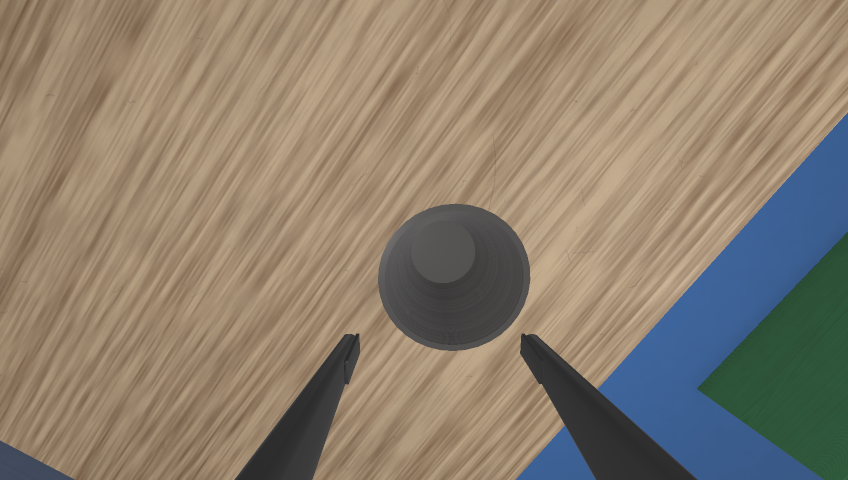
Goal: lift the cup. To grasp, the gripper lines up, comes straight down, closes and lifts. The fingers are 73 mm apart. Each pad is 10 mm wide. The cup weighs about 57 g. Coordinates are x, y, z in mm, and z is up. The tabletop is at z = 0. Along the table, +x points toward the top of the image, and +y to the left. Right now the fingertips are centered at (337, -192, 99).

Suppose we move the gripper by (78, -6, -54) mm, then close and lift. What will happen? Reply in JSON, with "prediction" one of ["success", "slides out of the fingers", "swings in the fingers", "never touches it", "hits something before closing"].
{"prediction": "never touches it"}

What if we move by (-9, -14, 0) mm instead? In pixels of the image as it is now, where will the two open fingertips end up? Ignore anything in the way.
(390, 360) and (549, 360)

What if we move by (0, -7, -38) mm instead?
(385, 309) and (511, 310)
